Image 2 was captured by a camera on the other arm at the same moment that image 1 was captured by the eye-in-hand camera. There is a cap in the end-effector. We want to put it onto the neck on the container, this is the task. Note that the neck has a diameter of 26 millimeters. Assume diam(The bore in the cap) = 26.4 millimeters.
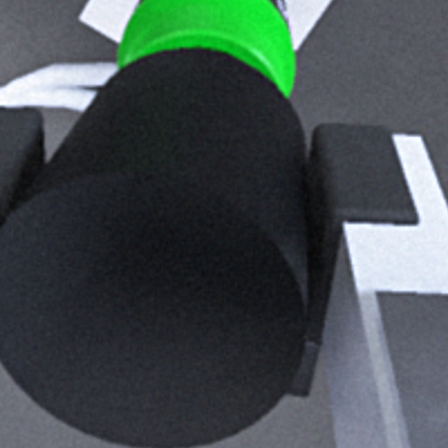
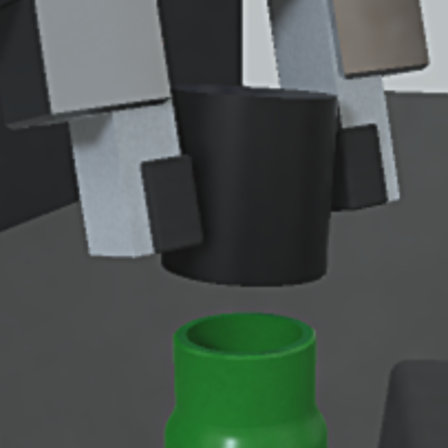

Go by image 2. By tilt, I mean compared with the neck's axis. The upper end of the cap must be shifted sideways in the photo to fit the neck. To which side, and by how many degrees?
Left, 4°

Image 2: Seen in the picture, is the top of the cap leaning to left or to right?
right

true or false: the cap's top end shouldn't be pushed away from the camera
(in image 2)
true

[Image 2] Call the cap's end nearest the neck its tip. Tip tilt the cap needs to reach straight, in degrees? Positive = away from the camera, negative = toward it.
+3°
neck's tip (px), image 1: (198, 115)
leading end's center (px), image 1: (193, 154)
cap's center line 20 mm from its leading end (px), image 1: (164, 244)
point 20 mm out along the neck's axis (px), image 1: (188, 185)
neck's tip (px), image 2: (244, 332)
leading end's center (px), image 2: (243, 268)
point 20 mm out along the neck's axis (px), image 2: (243, 225)
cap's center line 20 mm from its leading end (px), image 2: (249, 156)
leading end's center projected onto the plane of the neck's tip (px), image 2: (244, 332)
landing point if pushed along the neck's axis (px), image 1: (198, 114)
